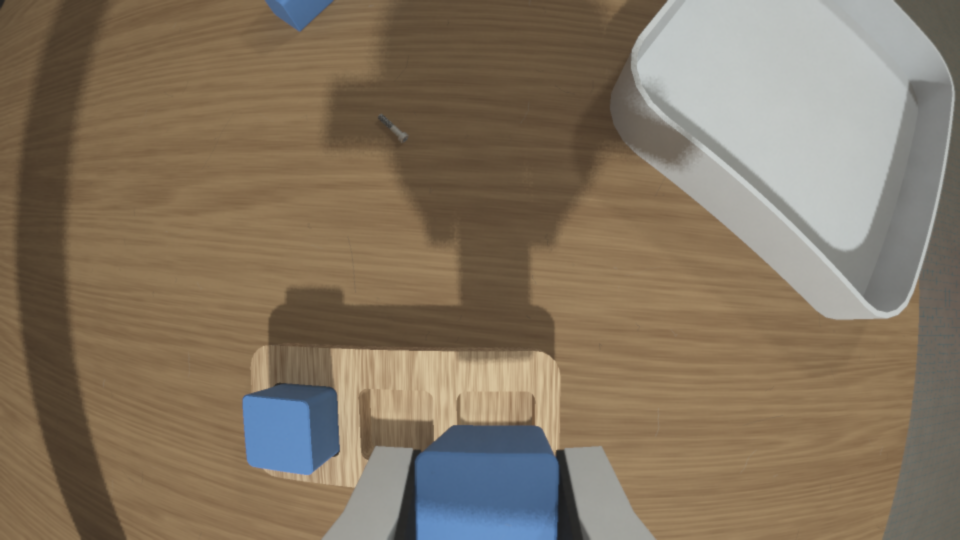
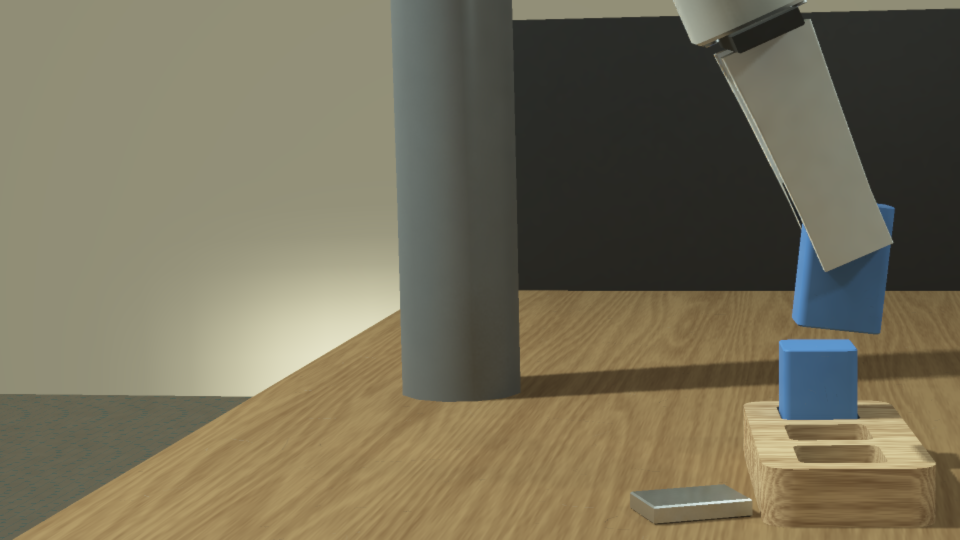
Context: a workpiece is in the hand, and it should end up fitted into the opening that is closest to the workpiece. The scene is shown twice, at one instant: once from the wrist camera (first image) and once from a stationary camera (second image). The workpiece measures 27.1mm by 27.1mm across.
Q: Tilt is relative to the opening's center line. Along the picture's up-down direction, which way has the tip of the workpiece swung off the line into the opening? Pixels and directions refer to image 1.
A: Downward
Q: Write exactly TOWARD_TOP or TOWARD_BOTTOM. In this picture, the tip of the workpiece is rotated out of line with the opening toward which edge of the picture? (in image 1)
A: TOWARD_BOTTOM
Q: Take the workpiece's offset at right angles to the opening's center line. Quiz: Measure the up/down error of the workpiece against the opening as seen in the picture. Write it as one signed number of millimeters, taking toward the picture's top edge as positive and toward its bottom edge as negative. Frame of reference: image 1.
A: -1.4 mm
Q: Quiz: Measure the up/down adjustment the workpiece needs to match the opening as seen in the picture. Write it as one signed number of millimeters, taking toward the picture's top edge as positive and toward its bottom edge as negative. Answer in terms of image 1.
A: +1.4 mm
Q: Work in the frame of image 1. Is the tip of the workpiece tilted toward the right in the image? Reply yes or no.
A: yes
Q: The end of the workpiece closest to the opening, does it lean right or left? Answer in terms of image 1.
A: It leans right.
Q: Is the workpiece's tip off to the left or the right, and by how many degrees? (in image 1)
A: The right, 2.0°
